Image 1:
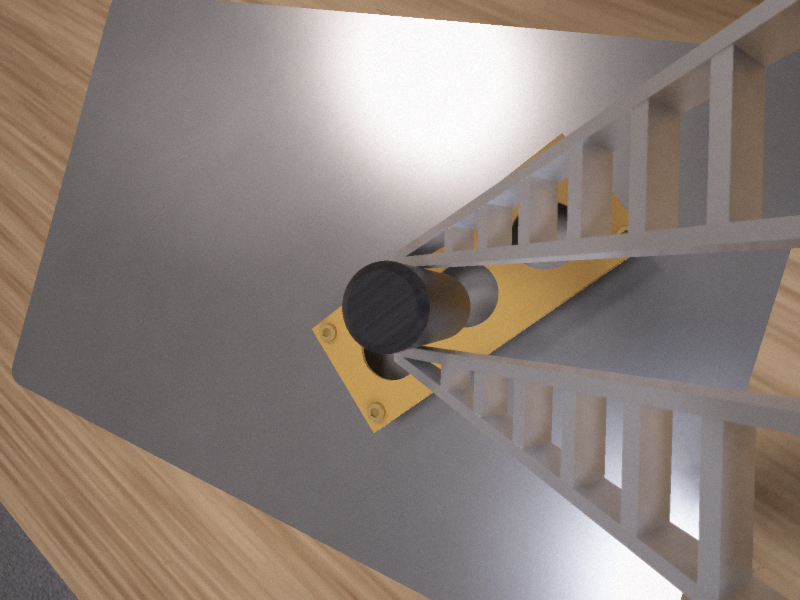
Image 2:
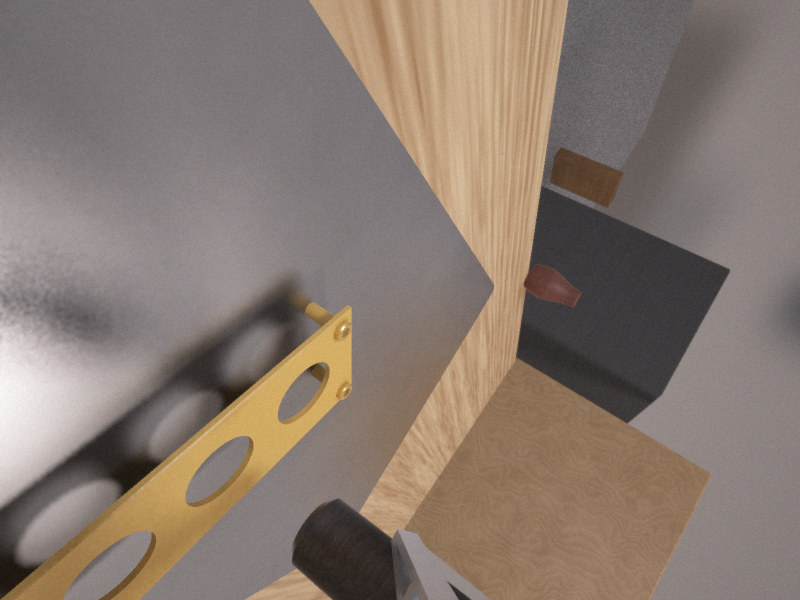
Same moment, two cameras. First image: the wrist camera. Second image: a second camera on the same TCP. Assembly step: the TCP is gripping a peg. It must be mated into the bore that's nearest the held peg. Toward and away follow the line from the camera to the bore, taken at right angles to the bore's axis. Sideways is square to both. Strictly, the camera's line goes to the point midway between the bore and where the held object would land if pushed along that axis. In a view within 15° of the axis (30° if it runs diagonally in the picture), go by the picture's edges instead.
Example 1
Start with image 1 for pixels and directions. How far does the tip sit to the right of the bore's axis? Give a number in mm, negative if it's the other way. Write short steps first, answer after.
Tip at x=439, y=306, bore at x=464, y=293
Gap along the axis ≈ 31.4 mm
Pushed straight in, it lands at x=463, y=312
Its miss has a component of 1.3 px left
Scale that way ≈ 2.89 px/mm
Offset = 1.3 / 2.89 = 0.4 mm
So: -0.4
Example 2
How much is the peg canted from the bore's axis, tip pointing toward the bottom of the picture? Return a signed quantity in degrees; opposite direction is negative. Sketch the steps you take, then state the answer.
Tip at x=439, y=306
30 mm back along its center line: x=406, y=307
If it were straight, that would be at x=403, y=298
The difference has a component of 8.4 px toward the bottom of the picture
At about 4.42 px/mm, that's 8.4 / 4.42 = 1.9 mm
Its rear end leans asin(1.9 / 30) = 4° that way, so its tip points toward the top of the picture
So: -4
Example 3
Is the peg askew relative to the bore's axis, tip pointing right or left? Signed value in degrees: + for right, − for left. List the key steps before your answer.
Tip at x=439, y=306
30 mm back along its center line: x=406, y=307
If it were straight, that would be at x=403, y=298
The difference has a component of 2.6 px right
At about 4.19 px/mm, that's 2.6 / 4.19 = 0.6 mm
Its rear end leans asin(0.6 / 30) = 1° that way, so its tip points left
So: -1
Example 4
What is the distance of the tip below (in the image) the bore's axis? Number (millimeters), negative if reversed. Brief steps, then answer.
Tip at x=439, y=306, bore at x=464, y=293
Gap along the axis ≈ 31.4 mm
Pushed straight in, it lands at x=463, y=312
Its miss has a component of 18.1 px toward the bottom of the picture
Scale that way ≈ 2.93 px/mm
Offset = 18.1 / 2.93 = 6.2 mm
So: 6.2
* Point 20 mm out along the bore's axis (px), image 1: x=450, y=288
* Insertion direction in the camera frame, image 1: [0.34, 0.07, 0.94]
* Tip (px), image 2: x=312, y=526
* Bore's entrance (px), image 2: x=221, y=471
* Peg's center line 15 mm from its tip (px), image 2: x=358, y=564
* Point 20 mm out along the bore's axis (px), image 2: x=271, y=517
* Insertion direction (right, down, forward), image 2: [-0.79, -0.48, 0.37]
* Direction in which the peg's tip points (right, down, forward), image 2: [-0.81, -0.43, 0.40]
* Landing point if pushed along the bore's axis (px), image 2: x=229, y=452
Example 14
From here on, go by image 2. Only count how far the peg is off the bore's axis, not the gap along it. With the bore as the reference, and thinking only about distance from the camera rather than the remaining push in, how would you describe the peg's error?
Closer to the camera than the target
